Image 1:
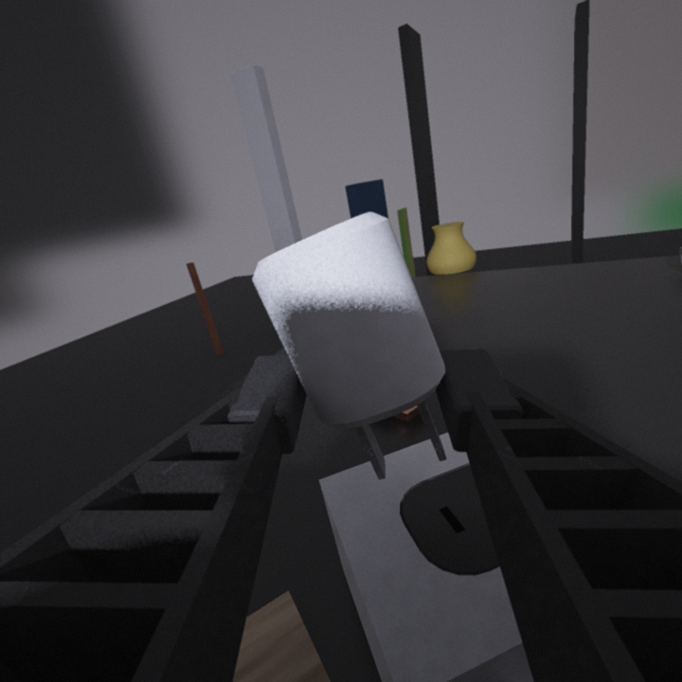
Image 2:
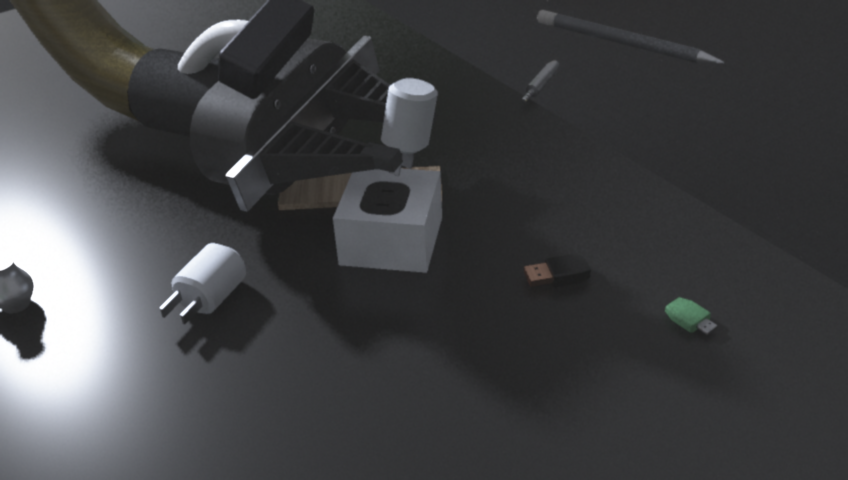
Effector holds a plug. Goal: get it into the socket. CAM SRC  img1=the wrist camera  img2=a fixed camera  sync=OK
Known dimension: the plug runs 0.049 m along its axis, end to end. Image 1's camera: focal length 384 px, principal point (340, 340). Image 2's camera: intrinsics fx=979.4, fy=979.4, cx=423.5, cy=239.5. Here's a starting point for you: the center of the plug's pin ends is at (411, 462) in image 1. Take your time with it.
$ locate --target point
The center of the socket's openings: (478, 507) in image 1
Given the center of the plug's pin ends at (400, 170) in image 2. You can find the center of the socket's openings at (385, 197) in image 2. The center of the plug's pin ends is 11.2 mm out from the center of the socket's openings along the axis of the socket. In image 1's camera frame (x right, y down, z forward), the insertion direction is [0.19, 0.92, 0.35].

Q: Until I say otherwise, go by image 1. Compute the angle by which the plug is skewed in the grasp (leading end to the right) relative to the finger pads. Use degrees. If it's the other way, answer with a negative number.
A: 20

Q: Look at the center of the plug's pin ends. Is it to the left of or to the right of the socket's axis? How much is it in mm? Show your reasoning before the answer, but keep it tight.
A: Leading end at (411, 462), socket at (478, 507)
Gap along the axis ≈ 11.2 mm
Pushed straight in, it lands at (418, 503)
Its miss has a component of 60.0 px to the left
Scale that way ≈ 4.88 px/mm
Offset = 60.0 / 4.88 = 12.3 mm
Answer: 12.3 mm left

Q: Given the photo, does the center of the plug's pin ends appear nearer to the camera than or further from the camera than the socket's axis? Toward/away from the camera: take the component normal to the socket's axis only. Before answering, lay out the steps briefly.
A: Image 1: leading end at (411, 462), socket at (478, 507)
Image 2: leading end at (400, 170), socket at (385, 197)
Let g be the gap along the axis, d the offset away from image 1's camera, and s the offset to the right in image 1
s ≈ -12.3 mm
In image 1 it looks 8.1 mm out along the axis: 0.7 g + 0.71 d + 0.07 s = 8.1
In image 2 it looks 13.9 mm out along the axis: 0.81 g - 0.38 d - 0.44 s = 13.9
Solving: g = 11.2 mm, d = 1.6 mm
Answer: Further

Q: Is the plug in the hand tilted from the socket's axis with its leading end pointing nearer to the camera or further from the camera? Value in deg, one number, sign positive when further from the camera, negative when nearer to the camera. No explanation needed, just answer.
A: -5

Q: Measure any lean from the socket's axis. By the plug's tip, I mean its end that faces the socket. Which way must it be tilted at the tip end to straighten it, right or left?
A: left

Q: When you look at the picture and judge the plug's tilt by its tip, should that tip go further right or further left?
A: The tip should go further left.

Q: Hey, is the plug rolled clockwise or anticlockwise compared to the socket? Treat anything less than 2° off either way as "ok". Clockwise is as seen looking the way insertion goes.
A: Clockwise

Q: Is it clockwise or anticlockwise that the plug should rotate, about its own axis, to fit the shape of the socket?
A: Anticlockwise
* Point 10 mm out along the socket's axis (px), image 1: (475, 468)
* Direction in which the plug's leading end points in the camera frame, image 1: [0.39, 0.89, 0.21]
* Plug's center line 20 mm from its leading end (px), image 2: (405, 136)
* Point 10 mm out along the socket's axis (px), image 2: (383, 182)
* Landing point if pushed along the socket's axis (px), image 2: (401, 187)
